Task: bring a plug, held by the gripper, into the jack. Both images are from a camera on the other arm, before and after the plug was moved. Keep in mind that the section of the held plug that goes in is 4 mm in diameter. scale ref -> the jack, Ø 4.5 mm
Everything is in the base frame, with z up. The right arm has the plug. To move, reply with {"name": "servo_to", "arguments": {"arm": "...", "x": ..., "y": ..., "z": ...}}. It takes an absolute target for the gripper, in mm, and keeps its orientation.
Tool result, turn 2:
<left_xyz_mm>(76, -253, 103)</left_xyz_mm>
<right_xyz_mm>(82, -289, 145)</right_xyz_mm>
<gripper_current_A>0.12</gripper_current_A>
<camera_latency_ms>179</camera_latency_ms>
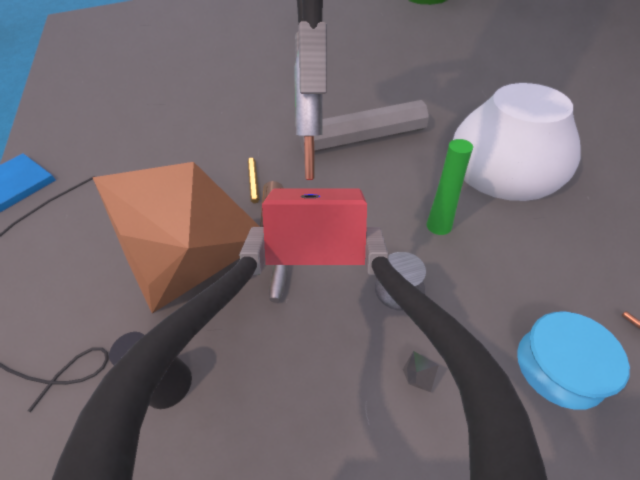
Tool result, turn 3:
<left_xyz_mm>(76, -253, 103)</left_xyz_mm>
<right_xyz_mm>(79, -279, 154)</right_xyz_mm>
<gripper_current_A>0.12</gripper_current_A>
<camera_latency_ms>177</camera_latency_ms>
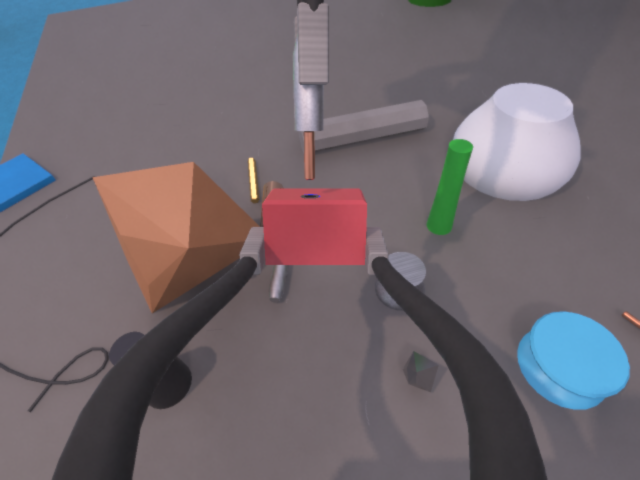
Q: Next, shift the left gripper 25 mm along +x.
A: {"name": "servo_to", "arguments": {"arm": "left", "x": 101, "y": -253, "z": 103}}
